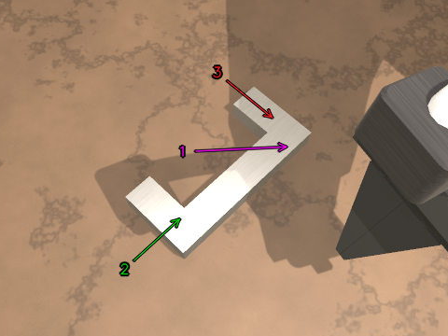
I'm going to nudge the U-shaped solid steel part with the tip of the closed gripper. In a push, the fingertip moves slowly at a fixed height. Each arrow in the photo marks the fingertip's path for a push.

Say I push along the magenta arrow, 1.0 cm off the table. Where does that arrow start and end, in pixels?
From [195, 151] to [286, 146]

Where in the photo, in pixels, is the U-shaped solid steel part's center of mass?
[228, 174]

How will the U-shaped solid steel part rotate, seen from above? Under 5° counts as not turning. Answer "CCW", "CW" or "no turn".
CW
